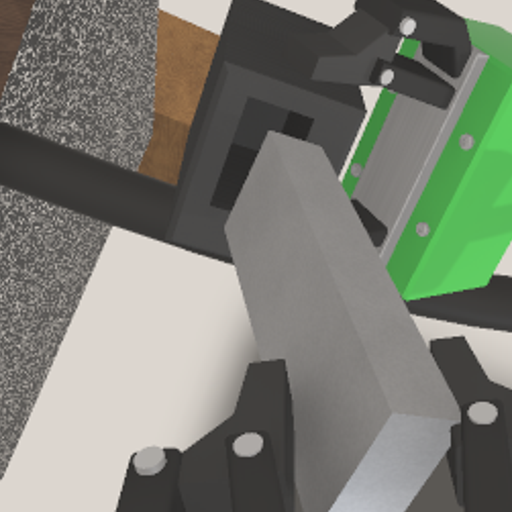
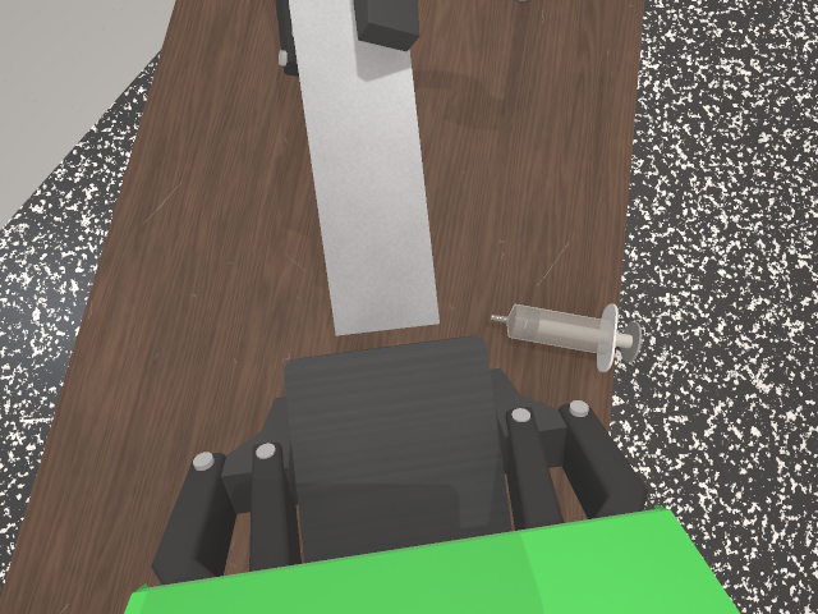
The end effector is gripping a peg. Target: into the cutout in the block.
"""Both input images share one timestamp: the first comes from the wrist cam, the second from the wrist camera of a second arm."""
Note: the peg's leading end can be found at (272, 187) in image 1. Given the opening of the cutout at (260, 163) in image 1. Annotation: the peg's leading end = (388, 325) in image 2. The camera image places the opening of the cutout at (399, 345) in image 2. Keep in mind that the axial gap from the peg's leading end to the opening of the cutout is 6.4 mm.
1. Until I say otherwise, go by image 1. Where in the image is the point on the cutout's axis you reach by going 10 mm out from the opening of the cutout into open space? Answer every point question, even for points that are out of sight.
(260, 180)

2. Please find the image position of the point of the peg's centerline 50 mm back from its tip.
(321, 312)

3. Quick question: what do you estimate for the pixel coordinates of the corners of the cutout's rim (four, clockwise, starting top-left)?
(248, 96), (314, 119), (272, 224), (209, 205)

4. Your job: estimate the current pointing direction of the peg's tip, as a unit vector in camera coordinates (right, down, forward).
[-0.33, -0.56, 0.76]

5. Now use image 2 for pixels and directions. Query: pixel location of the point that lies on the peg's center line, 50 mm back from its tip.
(367, 152)

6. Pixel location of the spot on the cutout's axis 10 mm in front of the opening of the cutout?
(395, 312)

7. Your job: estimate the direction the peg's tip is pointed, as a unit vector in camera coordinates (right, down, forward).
[0.12, 0.98, 0.14]

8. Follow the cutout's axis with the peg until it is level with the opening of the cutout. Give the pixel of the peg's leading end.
(391, 346)

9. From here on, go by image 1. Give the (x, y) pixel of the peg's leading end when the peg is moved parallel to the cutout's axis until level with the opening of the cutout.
(272, 176)

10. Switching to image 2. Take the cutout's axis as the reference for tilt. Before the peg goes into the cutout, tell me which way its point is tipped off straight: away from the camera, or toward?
Away

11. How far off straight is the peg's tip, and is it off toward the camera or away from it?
12.2°, away from the camera

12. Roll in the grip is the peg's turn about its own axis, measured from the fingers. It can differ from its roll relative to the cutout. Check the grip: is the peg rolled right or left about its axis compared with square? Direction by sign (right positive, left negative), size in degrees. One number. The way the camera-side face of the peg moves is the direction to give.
-32.1

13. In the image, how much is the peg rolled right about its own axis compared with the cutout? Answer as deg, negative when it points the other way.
-4.1

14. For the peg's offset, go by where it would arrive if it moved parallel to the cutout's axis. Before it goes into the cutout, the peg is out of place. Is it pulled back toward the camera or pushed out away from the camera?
Pulled back

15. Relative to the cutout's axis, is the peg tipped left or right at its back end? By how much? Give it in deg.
Right, 0.2 degrees

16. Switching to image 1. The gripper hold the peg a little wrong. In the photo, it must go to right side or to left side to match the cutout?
Left side

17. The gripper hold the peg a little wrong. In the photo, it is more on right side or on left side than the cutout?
Right side

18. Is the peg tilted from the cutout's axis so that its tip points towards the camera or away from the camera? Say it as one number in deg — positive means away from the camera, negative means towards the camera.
-4.0

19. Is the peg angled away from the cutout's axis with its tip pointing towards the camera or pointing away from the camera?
Towards
